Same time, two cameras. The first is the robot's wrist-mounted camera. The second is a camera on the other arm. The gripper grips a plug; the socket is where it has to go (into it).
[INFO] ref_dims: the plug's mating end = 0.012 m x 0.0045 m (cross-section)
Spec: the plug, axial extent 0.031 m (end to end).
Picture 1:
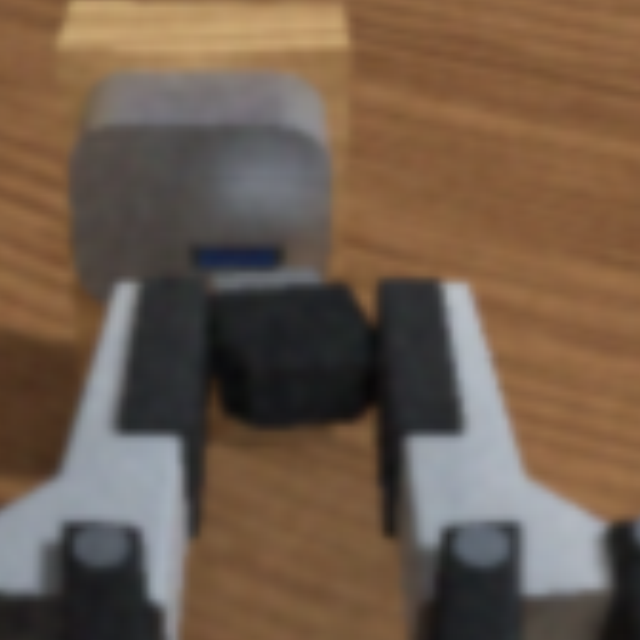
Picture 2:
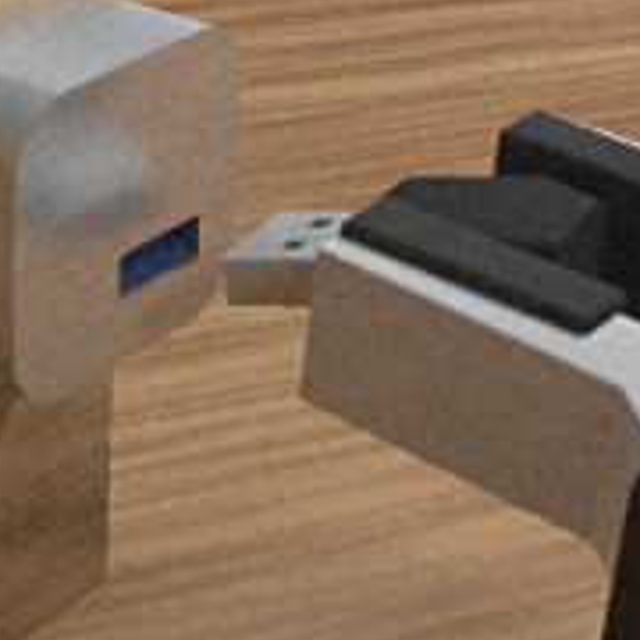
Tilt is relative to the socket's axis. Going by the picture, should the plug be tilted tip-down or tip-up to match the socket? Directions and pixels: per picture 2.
tip-up
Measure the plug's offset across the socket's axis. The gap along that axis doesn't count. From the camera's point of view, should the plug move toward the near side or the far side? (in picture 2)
Toward the near side.
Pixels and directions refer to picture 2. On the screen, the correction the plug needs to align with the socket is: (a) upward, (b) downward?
(b) downward
